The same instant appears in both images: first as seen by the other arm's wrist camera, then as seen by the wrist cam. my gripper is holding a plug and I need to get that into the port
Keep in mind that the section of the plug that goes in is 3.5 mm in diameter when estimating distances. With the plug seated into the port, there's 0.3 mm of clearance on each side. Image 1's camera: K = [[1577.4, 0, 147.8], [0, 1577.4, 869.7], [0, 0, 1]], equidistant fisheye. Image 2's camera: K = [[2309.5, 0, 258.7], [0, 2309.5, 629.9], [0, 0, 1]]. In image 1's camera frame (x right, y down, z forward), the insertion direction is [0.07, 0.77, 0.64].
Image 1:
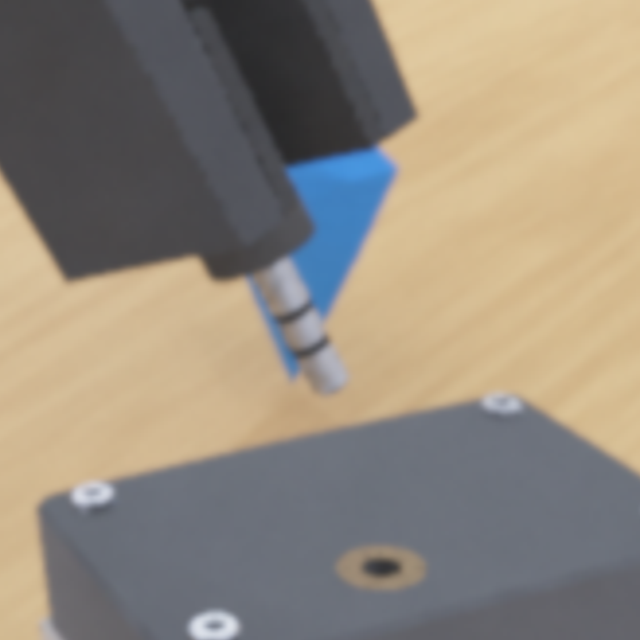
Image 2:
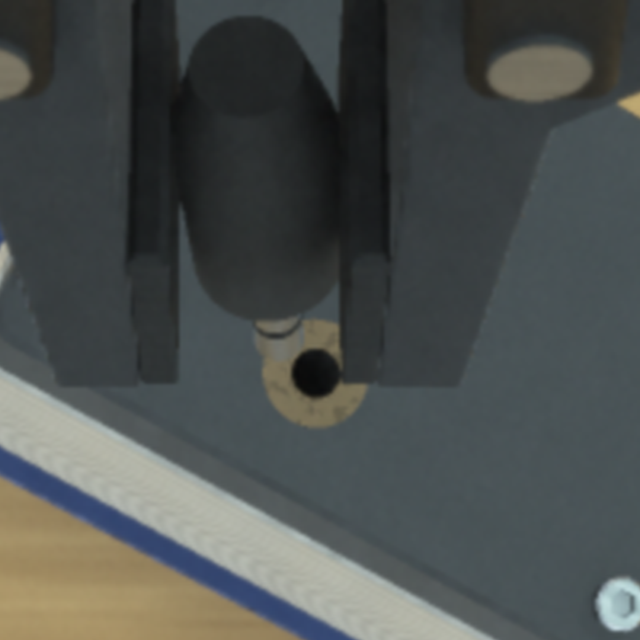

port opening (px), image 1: (381, 567)
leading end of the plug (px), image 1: (333, 388)
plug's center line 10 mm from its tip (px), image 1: (283, 291)
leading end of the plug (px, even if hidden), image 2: (279, 341)
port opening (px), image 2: (315, 373)
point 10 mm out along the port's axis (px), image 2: (346, 360)
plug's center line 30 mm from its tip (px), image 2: (253, 128)
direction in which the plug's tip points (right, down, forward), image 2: [0.06, 0.30, 0.95]
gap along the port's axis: 21.5 mm
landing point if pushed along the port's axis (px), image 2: (220, 371)
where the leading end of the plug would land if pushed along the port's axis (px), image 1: (336, 600)

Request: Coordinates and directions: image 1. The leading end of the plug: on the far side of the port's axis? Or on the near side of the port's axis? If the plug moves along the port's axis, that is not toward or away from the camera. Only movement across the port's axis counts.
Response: near side

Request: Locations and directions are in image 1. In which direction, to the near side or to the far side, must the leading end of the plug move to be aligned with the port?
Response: far side

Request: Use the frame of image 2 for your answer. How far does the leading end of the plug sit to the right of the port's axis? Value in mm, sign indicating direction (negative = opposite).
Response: -7.8

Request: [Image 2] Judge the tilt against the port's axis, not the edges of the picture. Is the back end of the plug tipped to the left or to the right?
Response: left
